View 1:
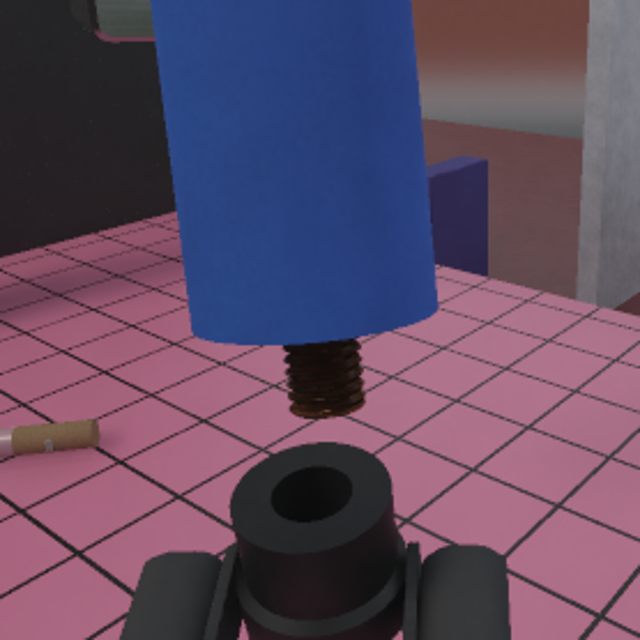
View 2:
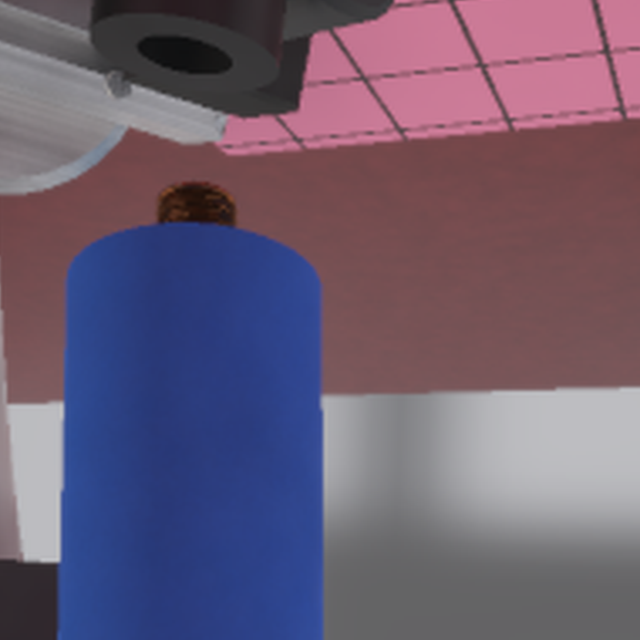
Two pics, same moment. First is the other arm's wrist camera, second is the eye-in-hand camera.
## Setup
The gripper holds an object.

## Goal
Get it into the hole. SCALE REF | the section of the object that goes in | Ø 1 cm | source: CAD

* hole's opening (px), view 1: (312, 493)
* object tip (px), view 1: (328, 407)
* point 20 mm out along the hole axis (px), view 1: (293, 376)
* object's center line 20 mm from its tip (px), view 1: (311, 252)
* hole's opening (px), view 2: (185, 55)
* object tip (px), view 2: (197, 202)
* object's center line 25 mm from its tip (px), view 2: (195, 389)
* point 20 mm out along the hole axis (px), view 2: (167, 221)
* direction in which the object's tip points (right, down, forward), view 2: [-0.04, -0.96, 0.28]
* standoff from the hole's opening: 16.3 mm
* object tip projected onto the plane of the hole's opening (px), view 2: (211, 70)
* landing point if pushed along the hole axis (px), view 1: (340, 501)

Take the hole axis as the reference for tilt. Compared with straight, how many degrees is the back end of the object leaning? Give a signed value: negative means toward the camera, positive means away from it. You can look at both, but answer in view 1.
+19°

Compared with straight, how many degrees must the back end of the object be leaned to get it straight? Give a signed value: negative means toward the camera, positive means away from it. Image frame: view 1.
-19°

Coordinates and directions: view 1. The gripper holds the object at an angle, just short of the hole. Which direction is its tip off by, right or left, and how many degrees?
Left, 2 degrees

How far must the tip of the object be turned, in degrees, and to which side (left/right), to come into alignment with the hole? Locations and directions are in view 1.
2 degrees, right

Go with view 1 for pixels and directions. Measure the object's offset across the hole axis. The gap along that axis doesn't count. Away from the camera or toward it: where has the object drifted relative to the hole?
Toward it

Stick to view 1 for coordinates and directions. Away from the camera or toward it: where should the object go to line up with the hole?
Away from it
